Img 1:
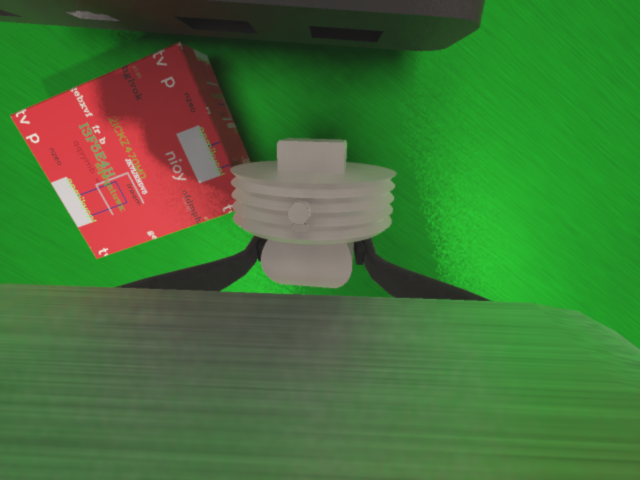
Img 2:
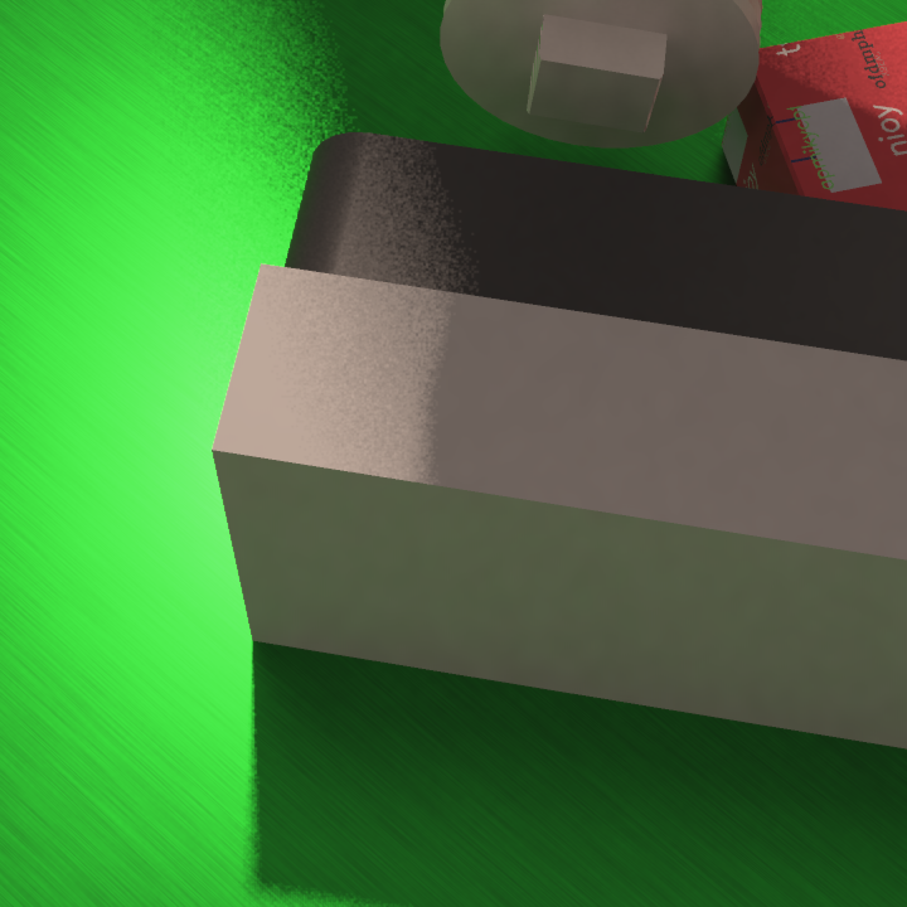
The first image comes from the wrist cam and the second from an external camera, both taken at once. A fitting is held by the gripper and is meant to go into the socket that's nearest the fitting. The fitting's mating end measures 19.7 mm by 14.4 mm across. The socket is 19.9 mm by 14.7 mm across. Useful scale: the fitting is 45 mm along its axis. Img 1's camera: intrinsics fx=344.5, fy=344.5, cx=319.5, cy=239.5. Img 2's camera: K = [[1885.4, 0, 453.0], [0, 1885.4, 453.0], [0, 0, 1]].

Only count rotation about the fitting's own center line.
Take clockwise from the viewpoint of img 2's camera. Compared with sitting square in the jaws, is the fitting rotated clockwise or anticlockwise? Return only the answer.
clockwise

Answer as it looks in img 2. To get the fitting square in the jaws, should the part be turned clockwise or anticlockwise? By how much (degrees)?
anticlockwise, 5°

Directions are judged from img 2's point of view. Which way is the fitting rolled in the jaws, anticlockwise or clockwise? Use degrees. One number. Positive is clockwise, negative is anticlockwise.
5

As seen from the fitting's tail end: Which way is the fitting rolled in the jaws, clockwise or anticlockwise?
anticlockwise
